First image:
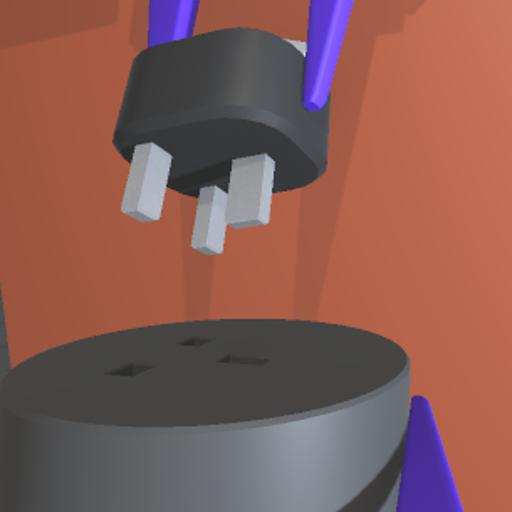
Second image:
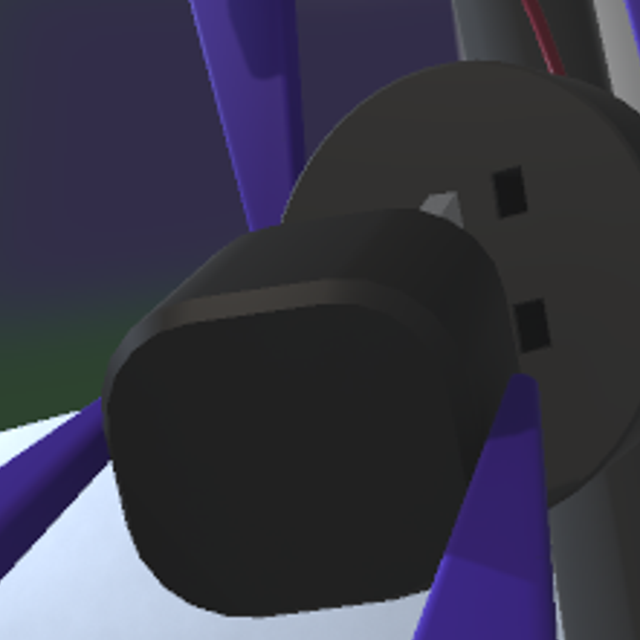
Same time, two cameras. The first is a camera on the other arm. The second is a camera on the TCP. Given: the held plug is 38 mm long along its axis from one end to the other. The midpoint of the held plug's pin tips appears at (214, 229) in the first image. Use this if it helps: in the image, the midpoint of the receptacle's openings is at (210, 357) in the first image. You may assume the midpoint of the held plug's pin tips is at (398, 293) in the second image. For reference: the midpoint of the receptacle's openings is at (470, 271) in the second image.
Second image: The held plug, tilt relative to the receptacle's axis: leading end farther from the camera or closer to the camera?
Farther
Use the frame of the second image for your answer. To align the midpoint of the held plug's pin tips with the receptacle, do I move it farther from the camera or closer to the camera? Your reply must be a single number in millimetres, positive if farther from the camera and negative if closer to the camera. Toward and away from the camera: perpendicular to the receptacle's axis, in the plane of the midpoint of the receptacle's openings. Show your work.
The second image: leading end at (398, 293), receptacle at (470, 271)
The first image: leading end at (214, 229), receptacle at (210, 357)
Let g be the gap along the axis, d the offset away from the second image's camera, and s the offset downward in the second image
s ≈ 1.3 mm
In the second image it looks 10.4 mm out along the axis: 0.46 g + 0.89 d - 0.01 s = 10.4
In the first image it looks 25.4 mm out along the axis: 0.97 g - 0.13 d + 0.21 s = 25.4
Solving: g = 25.7 mm, d = -1.6 mm
=> 1.6
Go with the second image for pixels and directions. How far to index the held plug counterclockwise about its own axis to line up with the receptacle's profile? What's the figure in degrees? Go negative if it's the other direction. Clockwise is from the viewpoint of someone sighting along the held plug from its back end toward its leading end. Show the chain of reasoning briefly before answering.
Across its leading end, its midline runs from (322, 304) to (475, 282)
Matched to the receptacle, that would run from (325, 314) to (472, 273)
So it's rolled about 7° clockwise
=> 7
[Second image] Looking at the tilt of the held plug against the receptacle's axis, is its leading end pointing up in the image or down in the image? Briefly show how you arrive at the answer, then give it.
Leading end at (398, 293)
30 mm back along its center line: (317, 417)
If it were straight, that would be at (264, 320)
The difference has a component of 106.6 px down in the image
At about 9.09 px/mm, that's 106.6 / 9.09 = 11.7 mm
Its back end leans asin(11.7 / 30) = 23° that way, so its leading end points up in the image
=> Up
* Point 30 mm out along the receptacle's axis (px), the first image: (218, 209)
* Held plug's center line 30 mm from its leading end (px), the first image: (232, 109)
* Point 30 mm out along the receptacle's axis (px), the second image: (372, 289)
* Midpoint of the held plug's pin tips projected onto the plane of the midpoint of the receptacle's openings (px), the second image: (478, 277)
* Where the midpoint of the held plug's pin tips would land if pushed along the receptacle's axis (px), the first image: (207, 354)
